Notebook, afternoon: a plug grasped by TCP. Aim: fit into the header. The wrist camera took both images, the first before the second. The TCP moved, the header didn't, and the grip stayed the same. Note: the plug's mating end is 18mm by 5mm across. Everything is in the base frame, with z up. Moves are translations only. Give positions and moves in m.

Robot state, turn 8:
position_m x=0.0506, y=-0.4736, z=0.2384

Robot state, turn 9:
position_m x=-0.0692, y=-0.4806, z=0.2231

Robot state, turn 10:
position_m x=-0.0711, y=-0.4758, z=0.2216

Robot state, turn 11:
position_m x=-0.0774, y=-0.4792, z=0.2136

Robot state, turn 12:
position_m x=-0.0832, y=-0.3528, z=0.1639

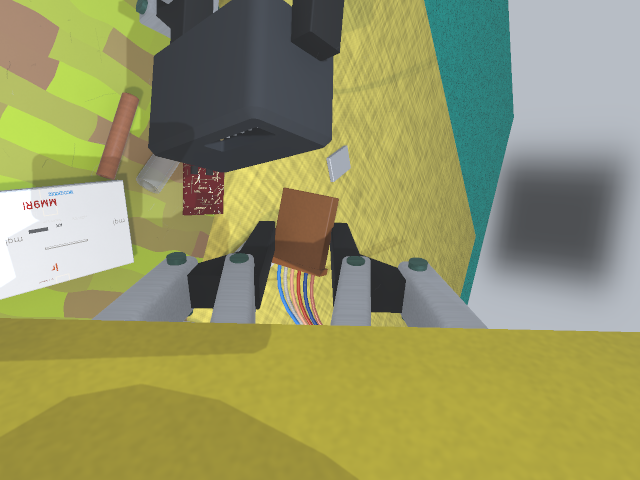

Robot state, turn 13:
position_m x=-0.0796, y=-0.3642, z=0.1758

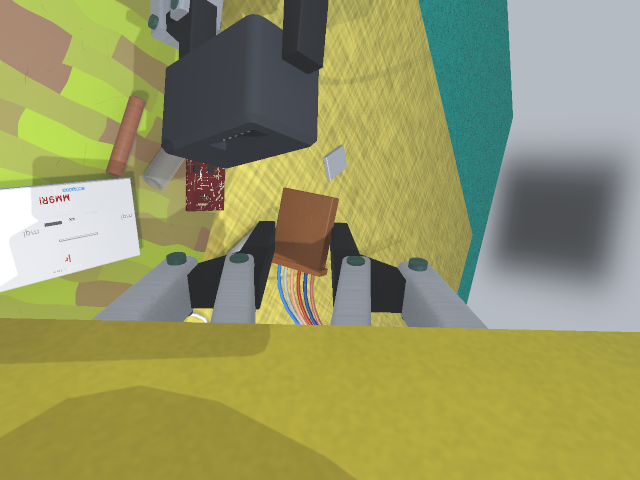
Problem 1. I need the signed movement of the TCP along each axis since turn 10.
x=-0.0085, y=0.1116, z=-0.0458
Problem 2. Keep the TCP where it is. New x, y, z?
x=-0.0796, y=-0.3642, z=0.1758
